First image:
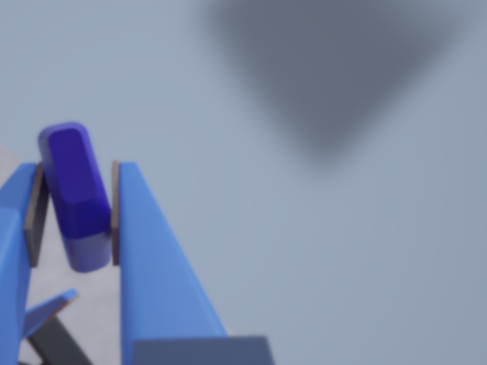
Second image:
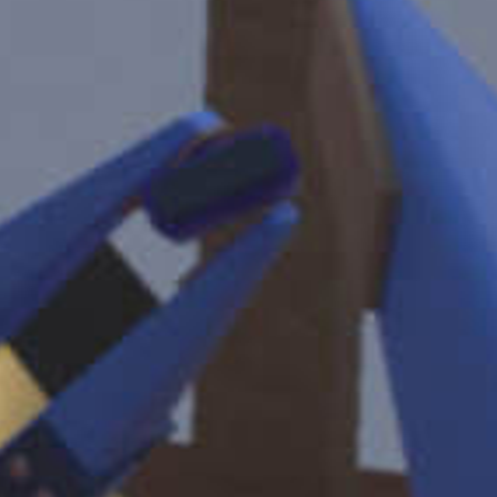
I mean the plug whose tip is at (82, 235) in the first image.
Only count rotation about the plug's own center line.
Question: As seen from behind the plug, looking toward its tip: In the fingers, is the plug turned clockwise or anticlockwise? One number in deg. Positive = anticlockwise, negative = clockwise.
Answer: 15

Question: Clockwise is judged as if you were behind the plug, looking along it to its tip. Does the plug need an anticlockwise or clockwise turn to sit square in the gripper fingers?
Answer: Clockwise
